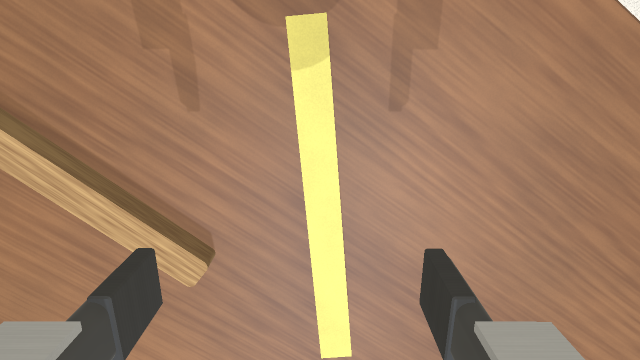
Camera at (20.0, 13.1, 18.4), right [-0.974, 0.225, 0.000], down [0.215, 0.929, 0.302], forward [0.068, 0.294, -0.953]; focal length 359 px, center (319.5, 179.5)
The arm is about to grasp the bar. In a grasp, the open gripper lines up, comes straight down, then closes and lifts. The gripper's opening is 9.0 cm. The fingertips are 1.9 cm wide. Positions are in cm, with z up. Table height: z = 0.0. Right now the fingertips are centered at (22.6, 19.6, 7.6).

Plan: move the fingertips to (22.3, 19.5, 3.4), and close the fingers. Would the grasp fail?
Yes.

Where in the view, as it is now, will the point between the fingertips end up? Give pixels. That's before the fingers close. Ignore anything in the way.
(303, 221)

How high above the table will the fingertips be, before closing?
3.4 cm

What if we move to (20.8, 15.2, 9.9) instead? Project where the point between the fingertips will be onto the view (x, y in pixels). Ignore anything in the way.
(307, 159)

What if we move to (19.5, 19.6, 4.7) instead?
(368, 222)

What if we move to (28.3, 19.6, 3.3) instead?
(179, 249)

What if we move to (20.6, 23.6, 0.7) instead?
(352, 260)
